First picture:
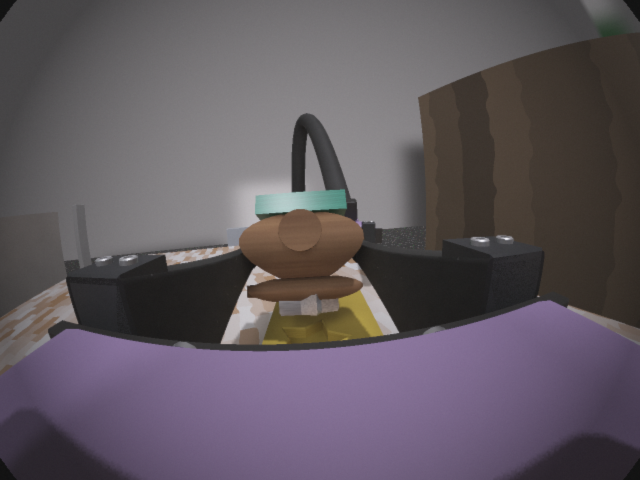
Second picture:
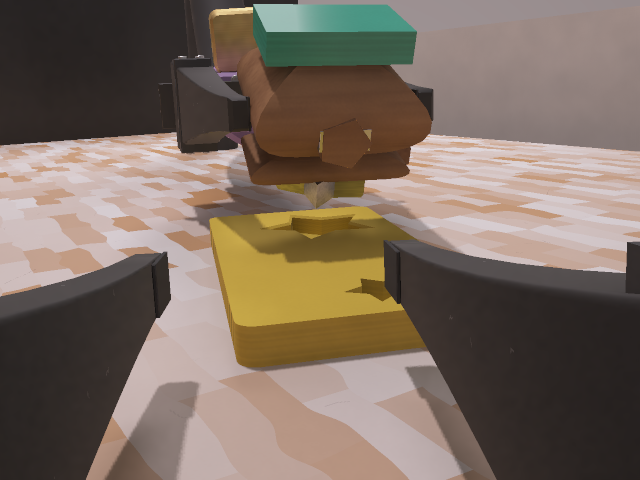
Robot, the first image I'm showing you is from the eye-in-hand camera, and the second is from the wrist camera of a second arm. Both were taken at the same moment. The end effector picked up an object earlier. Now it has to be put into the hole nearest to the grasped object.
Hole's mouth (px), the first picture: (311, 337)
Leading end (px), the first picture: (307, 312)
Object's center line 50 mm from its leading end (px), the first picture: (302, 225)
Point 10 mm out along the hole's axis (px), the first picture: (310, 322)
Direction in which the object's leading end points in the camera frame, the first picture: [0.07, 0.98, -0.19]
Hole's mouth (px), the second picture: (318, 224)
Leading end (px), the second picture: (320, 186)
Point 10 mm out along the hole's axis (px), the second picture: (317, 199)
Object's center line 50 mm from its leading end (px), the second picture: (329, 59)
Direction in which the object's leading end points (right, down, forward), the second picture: [-0.06, 0.83, 0.56]
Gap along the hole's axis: 15.2 mm
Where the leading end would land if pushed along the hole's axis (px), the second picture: (322, 225)
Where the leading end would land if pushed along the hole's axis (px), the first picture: (309, 335)
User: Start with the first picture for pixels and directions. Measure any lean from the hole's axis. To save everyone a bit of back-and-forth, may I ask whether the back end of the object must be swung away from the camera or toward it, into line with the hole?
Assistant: Toward
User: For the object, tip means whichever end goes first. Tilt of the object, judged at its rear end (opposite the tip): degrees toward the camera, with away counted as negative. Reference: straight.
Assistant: -20.6°
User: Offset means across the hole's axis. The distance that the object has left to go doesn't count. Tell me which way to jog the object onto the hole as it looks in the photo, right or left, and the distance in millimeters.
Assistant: Right, 1.0 millimeters
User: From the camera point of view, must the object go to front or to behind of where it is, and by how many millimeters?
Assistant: To front, 2.5 mm
